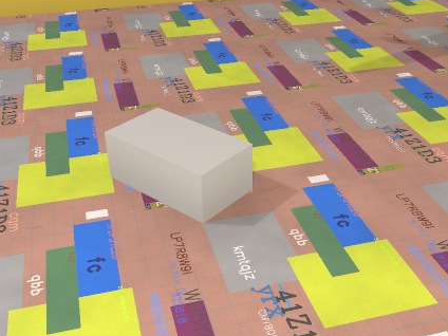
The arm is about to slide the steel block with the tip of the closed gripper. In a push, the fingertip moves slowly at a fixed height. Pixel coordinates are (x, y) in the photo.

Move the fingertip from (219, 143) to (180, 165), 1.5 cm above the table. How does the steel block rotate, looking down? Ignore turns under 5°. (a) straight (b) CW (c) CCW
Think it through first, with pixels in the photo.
In the photo, it goes mostly left.
The center of mass is at (178, 160). Projected to the push's height, it's at (178, 166).
The push's line passes through the center of mass.
Pushing left, through the center of mass, slides it with almost no turn.
Answer: a
